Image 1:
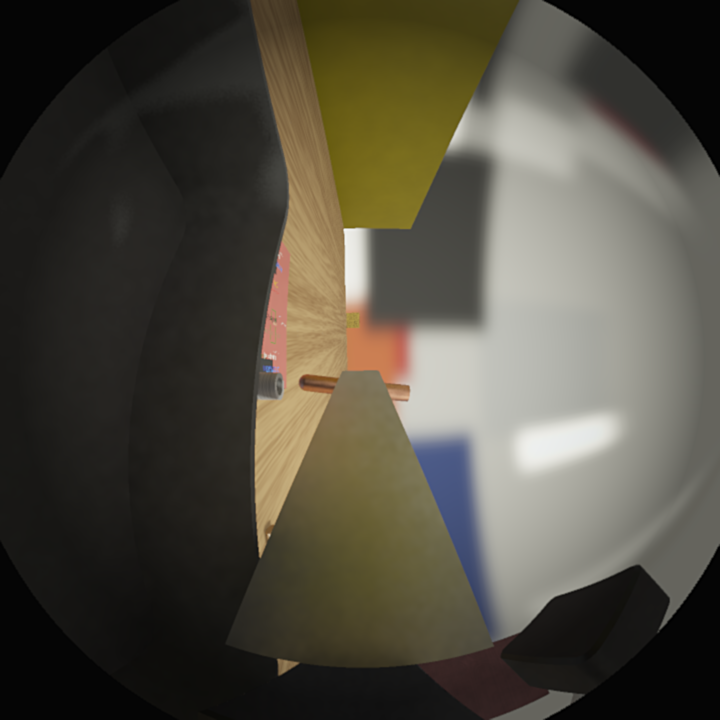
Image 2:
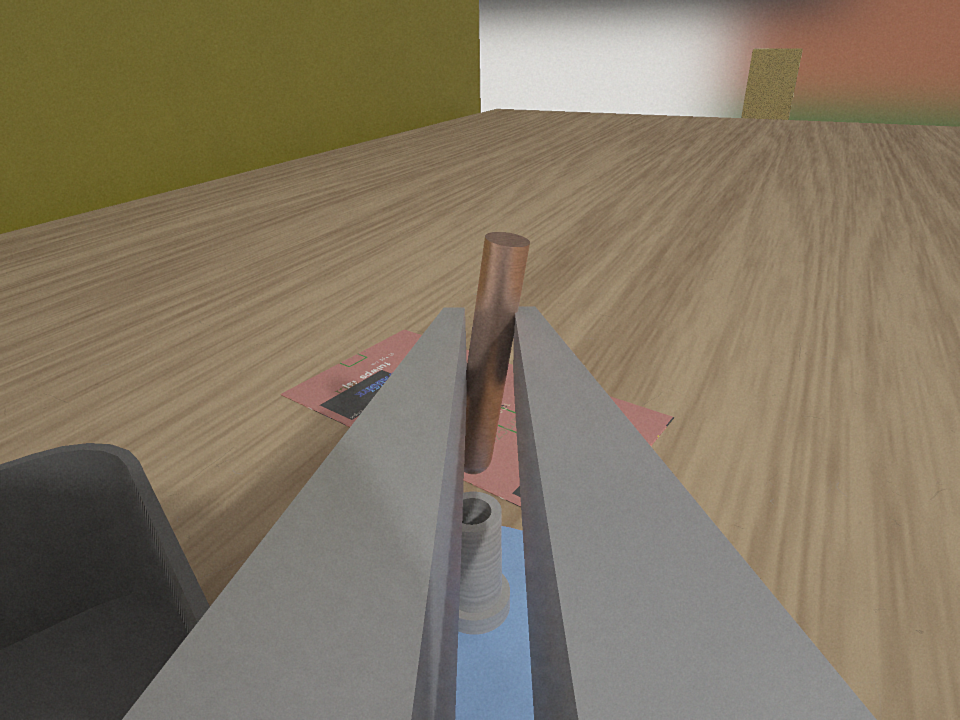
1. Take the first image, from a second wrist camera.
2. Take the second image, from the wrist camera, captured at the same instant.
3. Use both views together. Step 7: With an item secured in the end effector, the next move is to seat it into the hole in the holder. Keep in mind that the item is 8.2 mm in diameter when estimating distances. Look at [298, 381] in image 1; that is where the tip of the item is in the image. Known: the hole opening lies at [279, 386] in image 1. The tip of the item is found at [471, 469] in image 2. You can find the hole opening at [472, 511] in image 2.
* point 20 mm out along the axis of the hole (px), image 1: [320, 386]
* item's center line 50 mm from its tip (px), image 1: [402, 392]
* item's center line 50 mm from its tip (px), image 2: [505, 255]
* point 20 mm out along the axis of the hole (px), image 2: [469, 437]
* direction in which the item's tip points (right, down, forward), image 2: [-0.13, 0.87, 0.48]
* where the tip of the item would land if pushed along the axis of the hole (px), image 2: [472, 500]
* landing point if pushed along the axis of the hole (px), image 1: [281, 381]

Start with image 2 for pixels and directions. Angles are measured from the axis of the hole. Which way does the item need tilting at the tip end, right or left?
Right

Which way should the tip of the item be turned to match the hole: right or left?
Right

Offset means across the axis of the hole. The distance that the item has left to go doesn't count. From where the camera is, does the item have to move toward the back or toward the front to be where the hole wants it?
front

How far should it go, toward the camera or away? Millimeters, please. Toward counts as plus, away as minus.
+3.5 mm

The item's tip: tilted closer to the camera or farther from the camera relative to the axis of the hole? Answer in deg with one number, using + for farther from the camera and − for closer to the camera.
+1

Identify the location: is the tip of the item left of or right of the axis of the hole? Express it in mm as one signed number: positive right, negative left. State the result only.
+0.1
